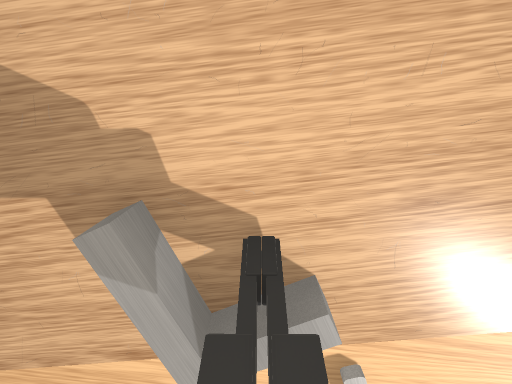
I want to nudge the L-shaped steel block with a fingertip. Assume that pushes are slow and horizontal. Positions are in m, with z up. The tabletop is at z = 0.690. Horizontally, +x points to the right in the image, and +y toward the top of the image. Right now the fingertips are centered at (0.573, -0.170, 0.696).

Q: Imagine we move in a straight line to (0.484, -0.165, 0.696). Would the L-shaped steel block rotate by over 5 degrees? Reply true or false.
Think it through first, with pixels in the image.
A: The push goes from (261, 251) to (105, 242).
In the image, it goes mostly left.
The center of mass is at (207, 309). Projected to the push's height, it's at (210, 297).
The push's line passes above the center of mass.
Pushing left, above the center of mass, turns it counterclockwise.
Answer: true
